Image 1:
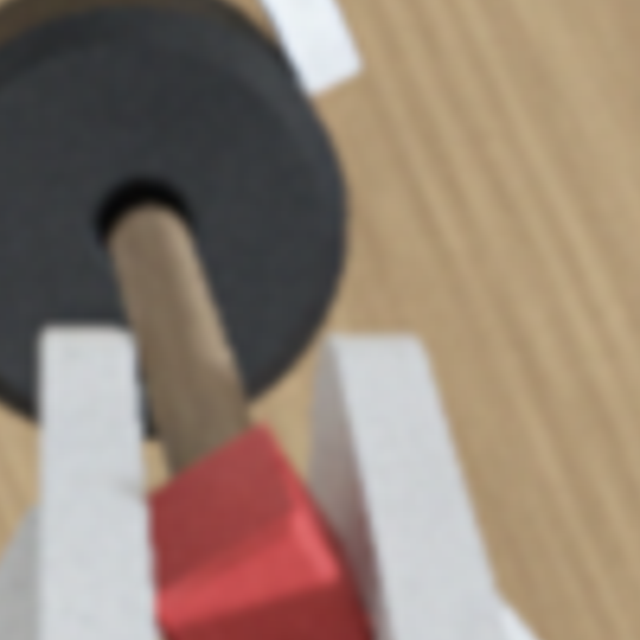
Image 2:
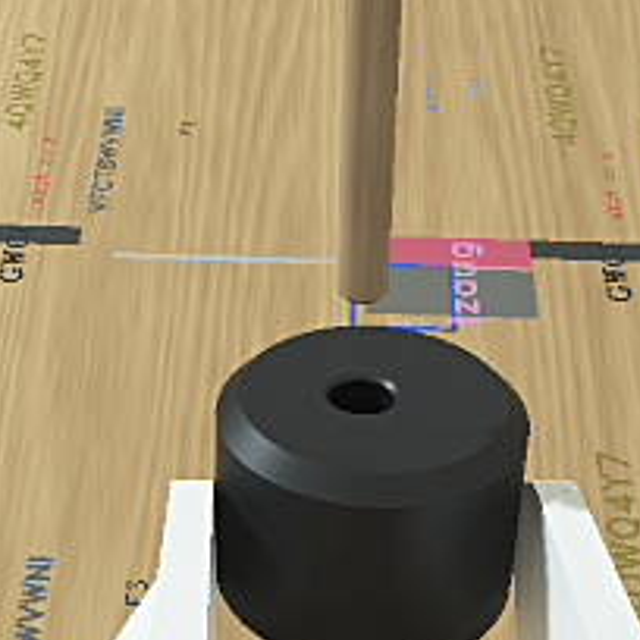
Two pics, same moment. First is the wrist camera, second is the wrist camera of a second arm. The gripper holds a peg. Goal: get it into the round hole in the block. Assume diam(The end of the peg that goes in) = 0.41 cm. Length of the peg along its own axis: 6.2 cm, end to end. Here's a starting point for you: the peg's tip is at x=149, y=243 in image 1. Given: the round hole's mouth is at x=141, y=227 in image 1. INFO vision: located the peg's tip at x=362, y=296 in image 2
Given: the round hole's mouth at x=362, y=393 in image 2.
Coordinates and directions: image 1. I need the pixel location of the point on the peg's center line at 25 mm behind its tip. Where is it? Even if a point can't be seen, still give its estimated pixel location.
x=185, y=363
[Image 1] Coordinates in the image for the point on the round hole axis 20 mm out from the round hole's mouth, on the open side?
x=160, y=313
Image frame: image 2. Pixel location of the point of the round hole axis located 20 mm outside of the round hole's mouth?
x=375, y=172
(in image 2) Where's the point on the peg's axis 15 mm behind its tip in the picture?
x=368, y=118
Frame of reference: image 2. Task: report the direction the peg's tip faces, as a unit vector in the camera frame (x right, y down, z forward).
[0.00, 0.87, 0.49]
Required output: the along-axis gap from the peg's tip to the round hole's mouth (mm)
9.9
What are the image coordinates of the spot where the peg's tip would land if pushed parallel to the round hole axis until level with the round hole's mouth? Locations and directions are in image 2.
x=356, y=401
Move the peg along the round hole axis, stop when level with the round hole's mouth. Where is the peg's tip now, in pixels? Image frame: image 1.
x=140, y=203
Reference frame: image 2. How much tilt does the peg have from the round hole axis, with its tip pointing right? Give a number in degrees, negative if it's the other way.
+1
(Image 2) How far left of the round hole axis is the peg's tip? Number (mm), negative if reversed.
+0.4
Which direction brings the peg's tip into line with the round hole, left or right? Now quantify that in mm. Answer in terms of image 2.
0.4 mm right
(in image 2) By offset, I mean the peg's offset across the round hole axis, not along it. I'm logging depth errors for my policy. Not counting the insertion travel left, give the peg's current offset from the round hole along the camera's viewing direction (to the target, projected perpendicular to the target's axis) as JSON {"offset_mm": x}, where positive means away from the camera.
{"offset_mm": -1.3}
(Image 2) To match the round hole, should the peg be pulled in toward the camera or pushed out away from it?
Pushed out
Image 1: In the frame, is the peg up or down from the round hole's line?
It's up from the line in the frame.
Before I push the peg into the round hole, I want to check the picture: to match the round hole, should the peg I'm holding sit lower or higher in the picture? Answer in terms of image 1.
lower
